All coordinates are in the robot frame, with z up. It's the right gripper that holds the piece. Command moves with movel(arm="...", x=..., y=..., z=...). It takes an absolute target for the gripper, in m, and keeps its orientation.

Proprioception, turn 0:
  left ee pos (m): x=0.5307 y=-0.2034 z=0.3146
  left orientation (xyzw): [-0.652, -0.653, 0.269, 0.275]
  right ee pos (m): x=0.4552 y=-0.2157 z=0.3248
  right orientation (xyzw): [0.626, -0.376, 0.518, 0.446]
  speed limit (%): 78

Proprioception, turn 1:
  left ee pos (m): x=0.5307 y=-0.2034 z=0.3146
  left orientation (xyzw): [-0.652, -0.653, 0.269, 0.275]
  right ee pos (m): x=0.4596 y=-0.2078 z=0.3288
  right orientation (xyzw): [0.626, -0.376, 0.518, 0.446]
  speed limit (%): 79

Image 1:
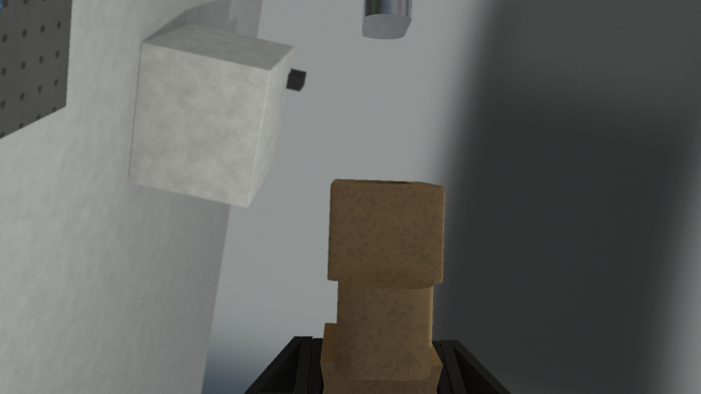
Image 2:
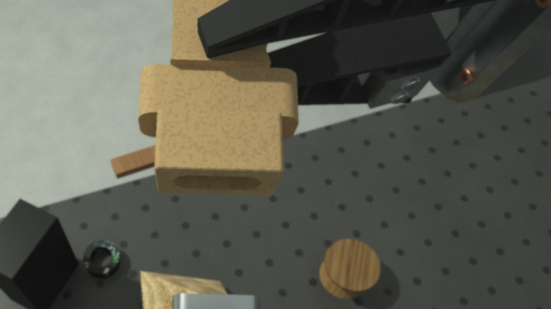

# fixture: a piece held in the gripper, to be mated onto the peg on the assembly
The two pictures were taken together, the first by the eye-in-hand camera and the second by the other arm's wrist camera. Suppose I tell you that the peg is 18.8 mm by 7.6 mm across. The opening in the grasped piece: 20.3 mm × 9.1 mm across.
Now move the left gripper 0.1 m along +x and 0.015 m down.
movel(arm="left", x=0.6307, y=-0.2034, z=0.2996)

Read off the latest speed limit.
79%
